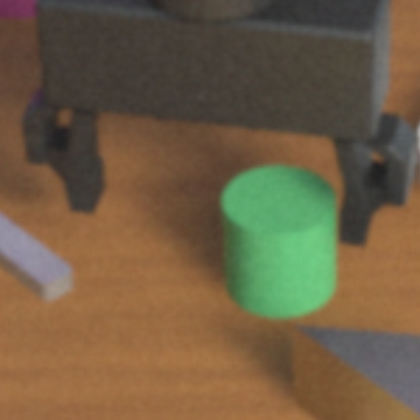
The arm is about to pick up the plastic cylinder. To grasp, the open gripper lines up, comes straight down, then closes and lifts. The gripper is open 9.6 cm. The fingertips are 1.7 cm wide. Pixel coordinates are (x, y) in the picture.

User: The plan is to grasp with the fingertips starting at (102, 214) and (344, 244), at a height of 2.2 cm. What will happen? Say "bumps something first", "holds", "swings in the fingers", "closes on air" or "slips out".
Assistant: holds
